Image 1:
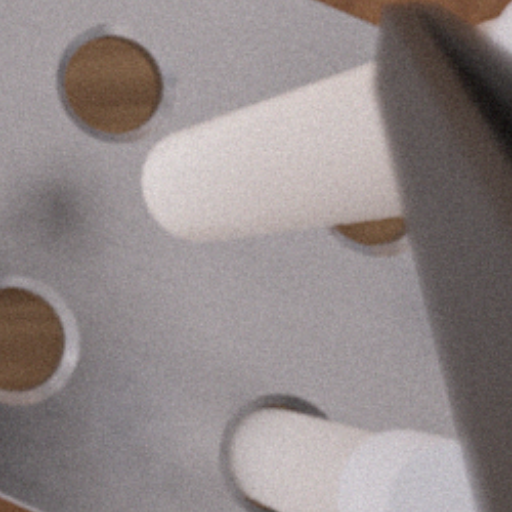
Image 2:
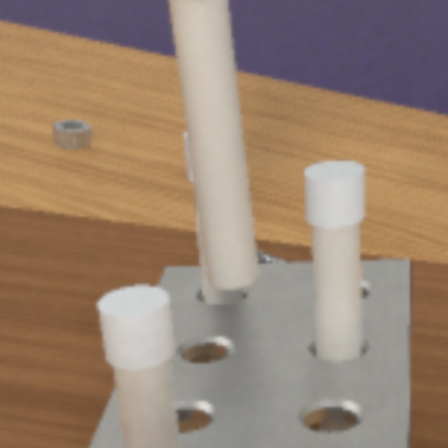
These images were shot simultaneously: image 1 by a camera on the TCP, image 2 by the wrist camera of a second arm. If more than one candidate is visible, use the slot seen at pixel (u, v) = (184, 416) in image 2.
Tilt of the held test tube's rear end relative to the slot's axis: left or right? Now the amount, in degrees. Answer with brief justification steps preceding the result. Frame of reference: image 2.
Tip at x=233, y=280
50 mm back along its center line: x=204, y=48
If it were straight, that would be at x=215, y=48
The difference has a component of 10.7 px left
At about 5.01 px/mm, that's 10.7 / 5.01 = 2.1 mm
Its rear end leans asin(2.1 / 50) = 2° that way, so its tip points right
=> 2° left
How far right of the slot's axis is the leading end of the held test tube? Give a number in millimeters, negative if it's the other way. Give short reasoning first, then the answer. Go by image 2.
Tip at x=233, y=280, slot at x=184, y=416
Gap along the axis ≈ 31.9 mm
Pushed straight in, it lands at x=243, y=405
Its miss has a component of 59.7 px right
Scale that way ≈ 4.24 px/mm
Offset = 59.7 / 4.24 = 14.1 mm
=> 14.1
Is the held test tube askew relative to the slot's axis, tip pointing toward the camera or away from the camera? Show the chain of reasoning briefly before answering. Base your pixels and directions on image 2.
If it were straight, the held test tube would be seen about 66° from end-on
It's seen about 68° from end-on
Its rear end leans 68 - 66 = 2° away from the camera, so its tip points toward the camera
=> Toward
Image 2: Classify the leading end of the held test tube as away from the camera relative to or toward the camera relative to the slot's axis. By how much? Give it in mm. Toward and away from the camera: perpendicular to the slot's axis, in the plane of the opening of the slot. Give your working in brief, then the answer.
Image 2: tip at x=233, y=280, slot at x=184, y=416
Image 1: tip at x=194, y=186, slot at x=116, y=82
Let g be the gap along the axis, d the offset away from image 2's camera, and s the offset to the right in image 2
s ≈ 14.1 mm
In image 2 it looks 28.7 mm out along the axis: 0.87 g + 0.5 d - 0.01 s = 28.7
In image 1 it looks 2.5 mm out along the axis: 0.27 g + 0.77 d - 0.58 s = 2.5
Solving: g = 31.5 mm, d = 2.8 mm
=> 2.8 mm away
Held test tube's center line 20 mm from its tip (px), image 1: x=268, y=168
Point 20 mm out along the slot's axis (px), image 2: x=176, y=340
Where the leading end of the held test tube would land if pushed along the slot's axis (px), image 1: x=117, y=198
